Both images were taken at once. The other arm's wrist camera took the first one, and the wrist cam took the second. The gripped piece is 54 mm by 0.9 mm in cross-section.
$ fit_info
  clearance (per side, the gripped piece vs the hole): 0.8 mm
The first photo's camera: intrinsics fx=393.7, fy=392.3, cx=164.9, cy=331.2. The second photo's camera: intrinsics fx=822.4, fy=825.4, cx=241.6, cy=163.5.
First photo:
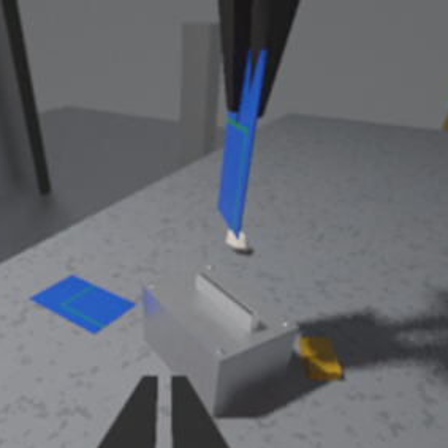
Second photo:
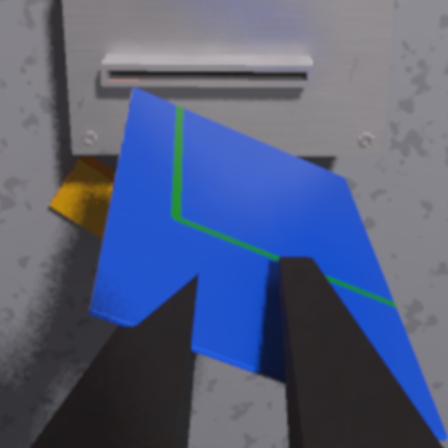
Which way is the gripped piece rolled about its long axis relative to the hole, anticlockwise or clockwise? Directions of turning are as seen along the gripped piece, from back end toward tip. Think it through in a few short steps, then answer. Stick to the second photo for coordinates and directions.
Across its tip, its midline runs from (138, 90) to (338, 176)
Matched to the hole, that would run from (129, 136) to (352, 133)
So it's rolled about 25° clockwise
So: Clockwise
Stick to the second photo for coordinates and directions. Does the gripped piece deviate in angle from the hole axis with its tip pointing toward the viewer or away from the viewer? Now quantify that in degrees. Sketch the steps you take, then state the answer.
If it were straight, the gripped piece would be seen about 19° from end-on
It's seen about 23° from end-on
Its back end leans 23 - 19 = 4° away from the viewer, so its tip points toward the viewer
So: Toward, 4 deg
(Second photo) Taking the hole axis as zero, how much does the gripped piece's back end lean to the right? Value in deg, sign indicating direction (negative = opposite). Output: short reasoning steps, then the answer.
Tip at (241, 135)
50 mm back along its center line: (258, 244)
If it were straight, that would be at (245, 229)
The difference has a component of 13.4 px to the right
At about 5.76 px/mm, that's 13.4 / 5.76 = 2.3 mm
Its back end leans asin(2.3 / 50) = 3° that way, so its tip points to the left
So: 3
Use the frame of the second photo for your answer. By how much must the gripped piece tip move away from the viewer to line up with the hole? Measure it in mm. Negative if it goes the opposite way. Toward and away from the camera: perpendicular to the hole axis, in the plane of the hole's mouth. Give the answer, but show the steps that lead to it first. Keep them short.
The second photo: tip at (241, 135), hole at (207, 75)
The first photo: tip at (227, 223), hole at (226, 292)
Let g be the gap along the axis, d the offset away from the second photo's camera, and s the offset to the right in the second photo
s ≈ 9.1 mm
In the second photo it looks 12.5 mm out along the axis: 0.26 g + 0.96 d - 0.07 s = 12.5
In the first photo it looks 41.6 mm out along the axis: 0.84 g + 0.35 d + 0.42 s = 41.6
Solving: g = 44.3 mm, d = 1.7 mm
So: -1.7
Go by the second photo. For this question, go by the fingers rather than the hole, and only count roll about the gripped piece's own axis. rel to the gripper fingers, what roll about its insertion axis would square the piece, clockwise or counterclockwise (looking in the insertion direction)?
counterclockwise
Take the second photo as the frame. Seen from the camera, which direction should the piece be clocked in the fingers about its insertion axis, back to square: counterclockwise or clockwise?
counterclockwise
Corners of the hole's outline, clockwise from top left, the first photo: (200, 274), (203, 273), (255, 313), (252, 314)
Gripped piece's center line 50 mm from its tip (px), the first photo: (238, 132)
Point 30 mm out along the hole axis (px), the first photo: (231, 251)
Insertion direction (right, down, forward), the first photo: [0.00, 0.77, 0.63]
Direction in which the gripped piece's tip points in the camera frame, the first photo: [-0.03, 0.82, 0.58]
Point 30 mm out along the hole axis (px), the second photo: (204, 107)
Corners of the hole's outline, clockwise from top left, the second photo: (107, 70), (307, 72), (306, 81), (107, 79)
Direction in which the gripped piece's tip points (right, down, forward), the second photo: [-0.06, -0.41, 0.91]
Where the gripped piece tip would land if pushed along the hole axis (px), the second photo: (239, 83)
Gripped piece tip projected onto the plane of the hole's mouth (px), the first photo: (220, 285)
